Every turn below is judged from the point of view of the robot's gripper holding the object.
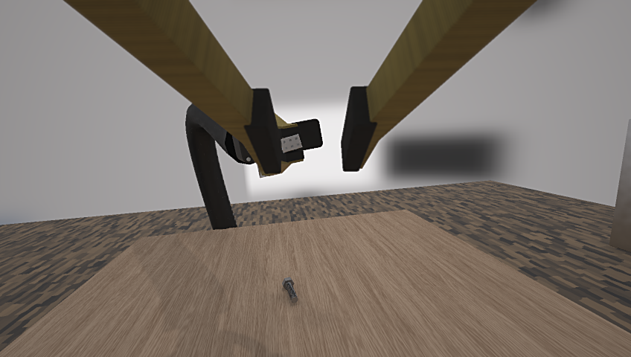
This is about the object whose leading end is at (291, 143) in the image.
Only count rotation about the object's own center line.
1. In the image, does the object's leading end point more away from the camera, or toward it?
Toward
